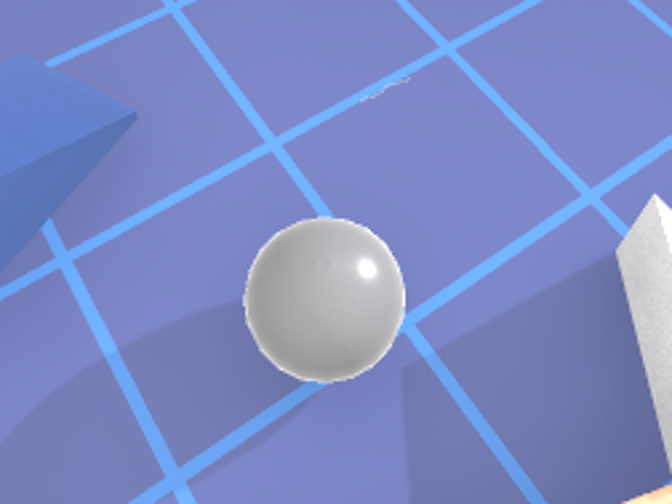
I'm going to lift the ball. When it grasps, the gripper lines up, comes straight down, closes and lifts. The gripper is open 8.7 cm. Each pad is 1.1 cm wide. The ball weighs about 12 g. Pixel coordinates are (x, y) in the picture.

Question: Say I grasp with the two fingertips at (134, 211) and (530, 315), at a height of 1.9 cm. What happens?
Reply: It's held firmly, and lifts cleanly.
